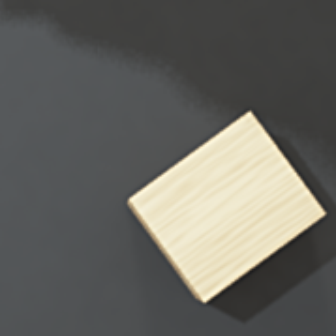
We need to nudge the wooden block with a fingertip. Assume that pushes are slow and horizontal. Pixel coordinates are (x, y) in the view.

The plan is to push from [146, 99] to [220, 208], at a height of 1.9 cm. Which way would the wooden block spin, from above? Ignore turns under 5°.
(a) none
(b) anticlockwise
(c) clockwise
a
